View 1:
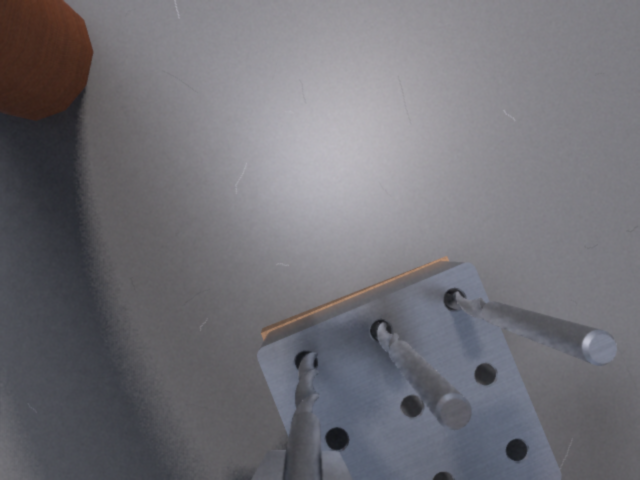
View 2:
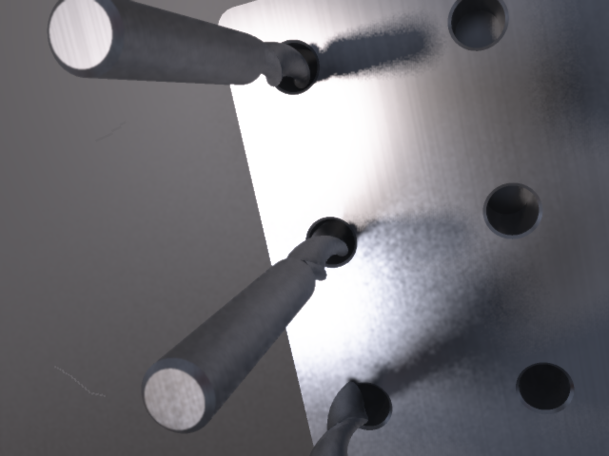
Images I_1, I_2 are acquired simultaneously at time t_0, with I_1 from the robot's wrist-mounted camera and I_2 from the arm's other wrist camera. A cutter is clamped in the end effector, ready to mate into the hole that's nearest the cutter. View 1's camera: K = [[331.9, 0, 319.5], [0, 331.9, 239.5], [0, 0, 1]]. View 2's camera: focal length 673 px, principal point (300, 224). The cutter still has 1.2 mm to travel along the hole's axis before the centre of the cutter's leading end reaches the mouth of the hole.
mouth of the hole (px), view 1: (305, 362)
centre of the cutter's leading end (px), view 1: (309, 357)
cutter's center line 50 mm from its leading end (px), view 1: (305, 425)
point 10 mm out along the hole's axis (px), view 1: (305, 371)
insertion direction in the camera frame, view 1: [-0.03, 0.04, 1.00]
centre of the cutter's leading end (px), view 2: (354, 398)
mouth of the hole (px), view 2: (366, 406)
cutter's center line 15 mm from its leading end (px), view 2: (340, 438)
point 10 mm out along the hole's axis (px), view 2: (358, 431)
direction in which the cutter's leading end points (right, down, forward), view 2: [0.24, -0.20, 0.95]
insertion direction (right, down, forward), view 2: [0.25, -0.18, 0.95]
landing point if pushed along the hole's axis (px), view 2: (355, 396)
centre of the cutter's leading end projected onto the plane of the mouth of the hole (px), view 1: (309, 356)

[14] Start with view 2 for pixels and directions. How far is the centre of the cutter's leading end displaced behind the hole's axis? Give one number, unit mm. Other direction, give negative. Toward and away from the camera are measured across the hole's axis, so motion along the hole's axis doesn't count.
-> -1.1

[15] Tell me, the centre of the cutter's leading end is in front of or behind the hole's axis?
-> in front

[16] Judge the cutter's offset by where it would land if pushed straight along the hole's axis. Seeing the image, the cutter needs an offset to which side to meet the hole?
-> The right

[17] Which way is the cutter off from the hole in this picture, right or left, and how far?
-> Left, 2.6 mm

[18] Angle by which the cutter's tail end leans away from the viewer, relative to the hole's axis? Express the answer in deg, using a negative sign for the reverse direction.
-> 1

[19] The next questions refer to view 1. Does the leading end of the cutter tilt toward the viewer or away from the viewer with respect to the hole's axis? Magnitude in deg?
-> toward, 1°

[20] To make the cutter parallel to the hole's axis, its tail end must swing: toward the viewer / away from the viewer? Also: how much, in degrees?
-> toward, 1°
